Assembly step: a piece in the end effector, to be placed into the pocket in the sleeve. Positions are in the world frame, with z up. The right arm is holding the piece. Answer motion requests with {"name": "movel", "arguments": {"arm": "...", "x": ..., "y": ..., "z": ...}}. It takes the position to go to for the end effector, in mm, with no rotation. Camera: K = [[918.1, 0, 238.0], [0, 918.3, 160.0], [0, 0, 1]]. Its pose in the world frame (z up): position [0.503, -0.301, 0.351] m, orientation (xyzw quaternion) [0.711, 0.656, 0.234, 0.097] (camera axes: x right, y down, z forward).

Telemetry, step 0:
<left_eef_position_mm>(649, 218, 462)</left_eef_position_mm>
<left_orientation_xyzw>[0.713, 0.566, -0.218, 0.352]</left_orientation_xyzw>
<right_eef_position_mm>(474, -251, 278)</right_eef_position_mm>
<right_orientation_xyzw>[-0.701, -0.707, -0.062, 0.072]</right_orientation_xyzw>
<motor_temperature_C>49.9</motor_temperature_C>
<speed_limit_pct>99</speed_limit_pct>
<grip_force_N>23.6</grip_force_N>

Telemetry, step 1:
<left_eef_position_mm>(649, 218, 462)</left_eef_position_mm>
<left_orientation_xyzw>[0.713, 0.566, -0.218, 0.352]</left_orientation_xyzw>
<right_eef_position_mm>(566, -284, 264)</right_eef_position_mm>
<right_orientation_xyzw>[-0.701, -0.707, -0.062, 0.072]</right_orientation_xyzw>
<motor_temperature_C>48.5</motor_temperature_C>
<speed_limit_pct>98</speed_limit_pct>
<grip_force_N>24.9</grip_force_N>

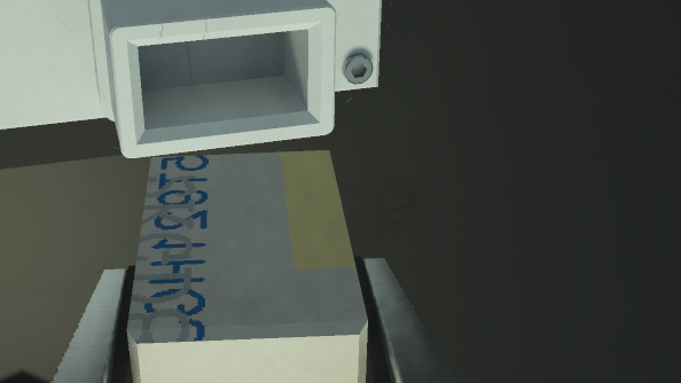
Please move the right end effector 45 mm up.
{"name": "movel", "arguments": {"arm": "right", "x": 566, "y": -284, "z": 309}}
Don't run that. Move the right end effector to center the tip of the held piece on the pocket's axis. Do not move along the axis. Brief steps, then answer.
Now at (566, -284, 264)
Move by (1, 6, 0)
x: 566 + 1 = 567
y: -284 + 6 = -278
z: 264 + 0 = 264
Answer: {"name": "movel", "arguments": {"arm": "right", "x": 567, "y": -278, "z": 264}}
